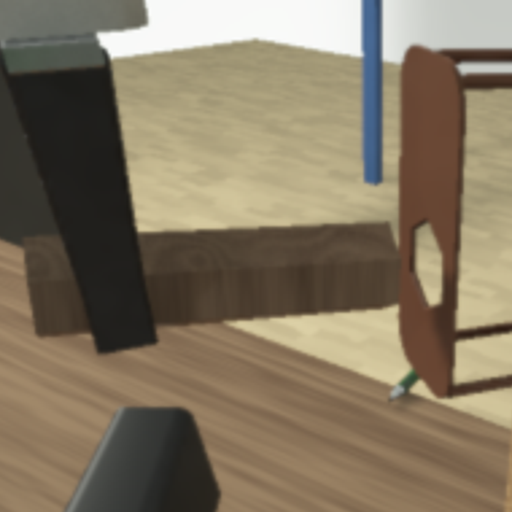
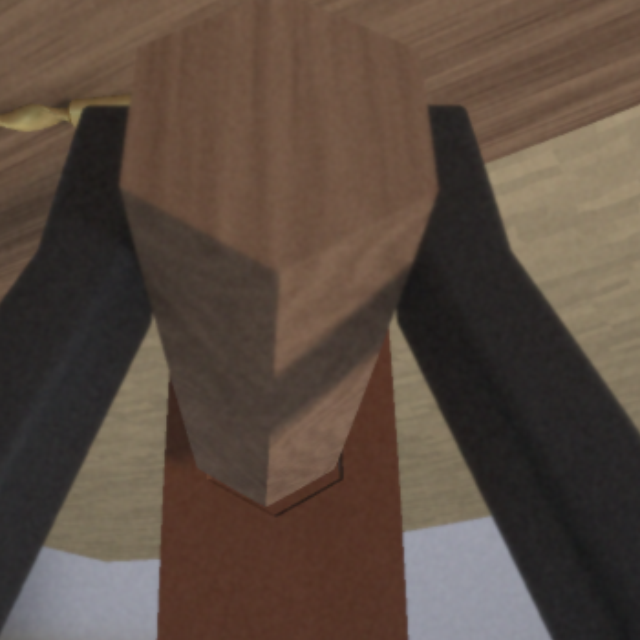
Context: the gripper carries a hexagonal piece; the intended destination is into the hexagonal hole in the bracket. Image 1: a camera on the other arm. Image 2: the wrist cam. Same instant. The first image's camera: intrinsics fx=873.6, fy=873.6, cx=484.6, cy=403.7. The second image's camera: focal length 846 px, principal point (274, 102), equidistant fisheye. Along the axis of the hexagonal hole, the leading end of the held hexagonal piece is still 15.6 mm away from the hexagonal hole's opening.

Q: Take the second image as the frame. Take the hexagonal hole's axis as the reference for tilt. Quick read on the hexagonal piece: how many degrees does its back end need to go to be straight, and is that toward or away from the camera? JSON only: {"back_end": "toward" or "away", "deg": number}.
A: {"back_end": "away", "deg": 2}

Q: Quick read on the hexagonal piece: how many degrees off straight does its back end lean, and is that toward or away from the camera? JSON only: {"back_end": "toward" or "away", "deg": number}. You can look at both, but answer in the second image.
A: {"back_end": "toward", "deg": 2}

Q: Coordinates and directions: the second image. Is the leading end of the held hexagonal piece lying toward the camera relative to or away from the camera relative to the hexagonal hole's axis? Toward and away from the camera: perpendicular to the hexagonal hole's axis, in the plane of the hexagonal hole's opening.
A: toward

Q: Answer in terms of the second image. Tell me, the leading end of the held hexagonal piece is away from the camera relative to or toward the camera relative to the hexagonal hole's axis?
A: toward

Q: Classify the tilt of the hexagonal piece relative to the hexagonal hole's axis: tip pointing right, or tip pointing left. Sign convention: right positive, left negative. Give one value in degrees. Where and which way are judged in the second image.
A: -1

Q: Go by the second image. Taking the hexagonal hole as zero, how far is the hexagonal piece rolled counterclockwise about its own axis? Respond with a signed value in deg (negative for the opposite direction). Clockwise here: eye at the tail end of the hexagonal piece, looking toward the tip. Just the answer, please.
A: 0

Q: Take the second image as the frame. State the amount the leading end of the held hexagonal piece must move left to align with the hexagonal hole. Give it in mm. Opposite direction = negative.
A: -2.0

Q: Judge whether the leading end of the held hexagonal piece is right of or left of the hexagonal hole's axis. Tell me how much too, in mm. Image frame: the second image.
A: left, 2.0 mm
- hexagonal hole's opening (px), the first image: (425, 265)
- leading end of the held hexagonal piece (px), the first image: (386, 266)
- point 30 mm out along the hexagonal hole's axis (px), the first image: (346, 274)
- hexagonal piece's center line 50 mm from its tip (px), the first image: (244, 275)
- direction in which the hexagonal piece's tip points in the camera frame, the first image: [0.91, -0.12, 0.40]
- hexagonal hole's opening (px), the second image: (275, 443)
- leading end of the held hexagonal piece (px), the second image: (266, 432)
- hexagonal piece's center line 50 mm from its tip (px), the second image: (269, 352)
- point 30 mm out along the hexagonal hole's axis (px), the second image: (275, 401)
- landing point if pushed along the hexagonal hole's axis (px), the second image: (266, 452)
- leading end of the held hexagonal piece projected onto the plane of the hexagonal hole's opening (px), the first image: (427, 261)

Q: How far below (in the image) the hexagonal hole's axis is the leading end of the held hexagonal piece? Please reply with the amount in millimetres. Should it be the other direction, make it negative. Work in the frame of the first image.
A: -1.1
